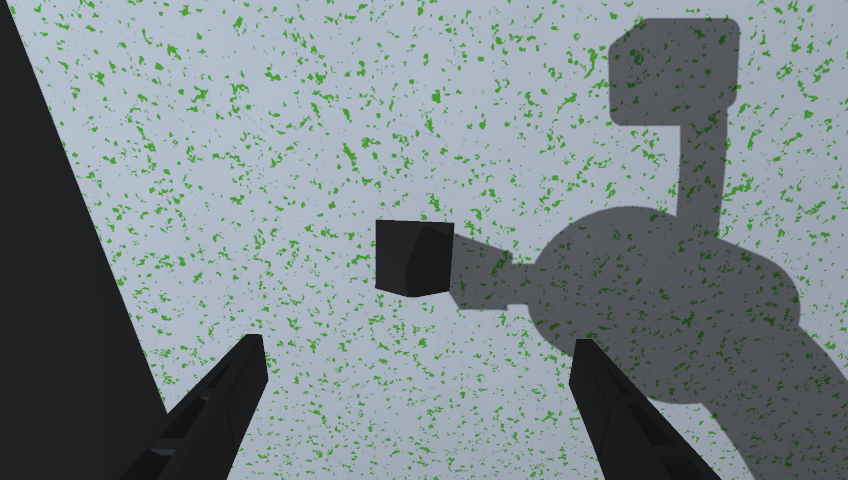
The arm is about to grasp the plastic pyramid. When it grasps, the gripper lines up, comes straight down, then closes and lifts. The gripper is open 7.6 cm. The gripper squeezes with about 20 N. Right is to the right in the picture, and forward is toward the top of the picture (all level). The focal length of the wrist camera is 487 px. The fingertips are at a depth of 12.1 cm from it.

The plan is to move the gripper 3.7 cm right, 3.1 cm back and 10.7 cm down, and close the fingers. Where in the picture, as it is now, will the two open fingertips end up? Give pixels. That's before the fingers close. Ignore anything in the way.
[420, 267] and [580, 269]

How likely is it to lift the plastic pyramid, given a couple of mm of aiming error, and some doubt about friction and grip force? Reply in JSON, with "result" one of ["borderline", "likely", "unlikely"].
{"result": "unlikely"}

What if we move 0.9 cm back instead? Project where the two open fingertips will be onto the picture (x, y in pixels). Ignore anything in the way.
[270, 386] and [567, 391]

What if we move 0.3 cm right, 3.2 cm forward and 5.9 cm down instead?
[314, 166] and [544, 170]

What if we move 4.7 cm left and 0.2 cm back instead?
[76, 363] and [381, 368]
